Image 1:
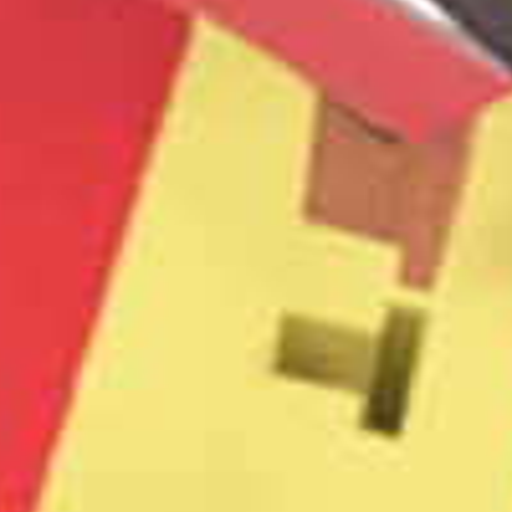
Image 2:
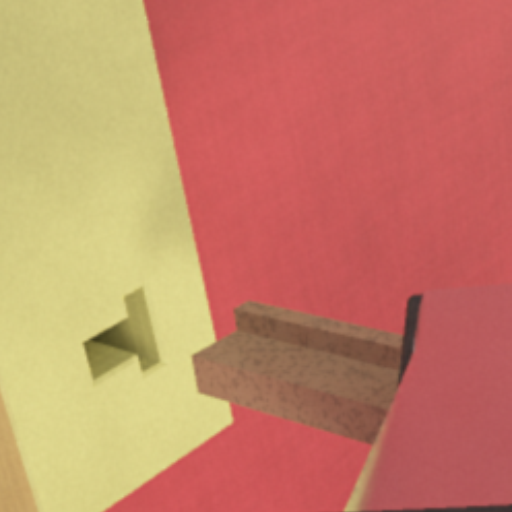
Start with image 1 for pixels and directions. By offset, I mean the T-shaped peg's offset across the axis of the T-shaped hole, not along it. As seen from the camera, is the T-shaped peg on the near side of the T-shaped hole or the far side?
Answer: far

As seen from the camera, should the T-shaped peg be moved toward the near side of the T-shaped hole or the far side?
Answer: near

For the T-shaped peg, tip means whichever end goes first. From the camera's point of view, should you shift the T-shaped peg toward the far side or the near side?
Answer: The near side

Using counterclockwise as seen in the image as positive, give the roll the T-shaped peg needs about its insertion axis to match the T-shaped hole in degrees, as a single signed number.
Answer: 3

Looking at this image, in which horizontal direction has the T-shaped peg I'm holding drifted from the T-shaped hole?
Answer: To the right.

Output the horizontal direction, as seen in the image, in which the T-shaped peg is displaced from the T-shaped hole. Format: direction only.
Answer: right

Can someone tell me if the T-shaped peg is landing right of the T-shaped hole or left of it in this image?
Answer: It's landing right of it.
